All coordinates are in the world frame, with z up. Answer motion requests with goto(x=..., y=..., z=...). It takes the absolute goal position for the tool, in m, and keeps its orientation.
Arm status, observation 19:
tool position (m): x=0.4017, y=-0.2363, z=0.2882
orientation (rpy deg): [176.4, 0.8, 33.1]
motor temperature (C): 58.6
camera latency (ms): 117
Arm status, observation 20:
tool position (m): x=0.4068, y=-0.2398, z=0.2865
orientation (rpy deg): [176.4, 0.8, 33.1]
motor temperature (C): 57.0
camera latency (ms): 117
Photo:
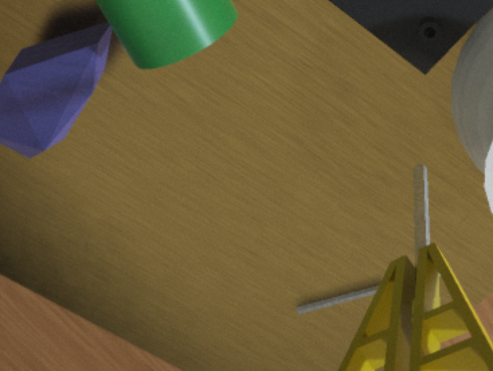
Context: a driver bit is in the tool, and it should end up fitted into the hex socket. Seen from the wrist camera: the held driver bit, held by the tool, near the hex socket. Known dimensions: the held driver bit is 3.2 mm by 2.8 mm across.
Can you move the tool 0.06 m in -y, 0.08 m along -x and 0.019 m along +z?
goto(x=0.3268, y=-0.2998, z=0.3055)
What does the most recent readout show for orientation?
[176.4, 0.8, 33.1]
